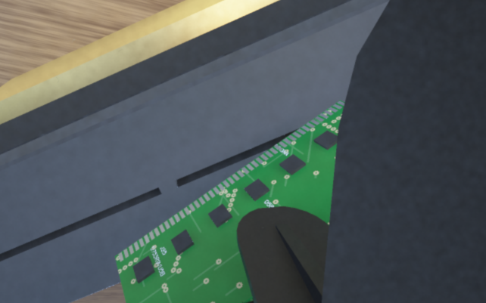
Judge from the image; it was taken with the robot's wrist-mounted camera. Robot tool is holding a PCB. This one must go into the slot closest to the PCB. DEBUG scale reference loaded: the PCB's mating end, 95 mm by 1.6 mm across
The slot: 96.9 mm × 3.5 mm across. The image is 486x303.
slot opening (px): (286, 137)
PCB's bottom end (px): (232, 176)
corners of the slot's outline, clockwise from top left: (176, 179), (399, 86), (400, 93), (179, 186)
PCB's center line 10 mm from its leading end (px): (246, 191)
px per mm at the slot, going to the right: 2.4
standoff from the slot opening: 21 mm
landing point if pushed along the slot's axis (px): (220, 149)
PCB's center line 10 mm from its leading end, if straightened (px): (239, 192)
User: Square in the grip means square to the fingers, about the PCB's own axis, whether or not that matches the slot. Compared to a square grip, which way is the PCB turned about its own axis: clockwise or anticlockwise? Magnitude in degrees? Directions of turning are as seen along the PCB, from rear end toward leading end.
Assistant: anticlockwise, 26 degrees
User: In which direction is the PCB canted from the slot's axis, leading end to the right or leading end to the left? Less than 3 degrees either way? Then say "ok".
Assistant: left
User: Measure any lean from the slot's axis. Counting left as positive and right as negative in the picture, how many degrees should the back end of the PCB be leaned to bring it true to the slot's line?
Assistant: 14°
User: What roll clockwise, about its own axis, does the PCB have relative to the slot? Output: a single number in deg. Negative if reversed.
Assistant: -5
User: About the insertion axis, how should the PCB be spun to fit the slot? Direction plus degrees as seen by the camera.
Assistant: CW 5°
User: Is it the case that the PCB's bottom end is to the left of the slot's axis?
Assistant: yes
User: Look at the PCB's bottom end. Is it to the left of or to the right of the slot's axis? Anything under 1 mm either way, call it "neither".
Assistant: left
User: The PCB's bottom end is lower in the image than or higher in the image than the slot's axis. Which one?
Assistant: lower
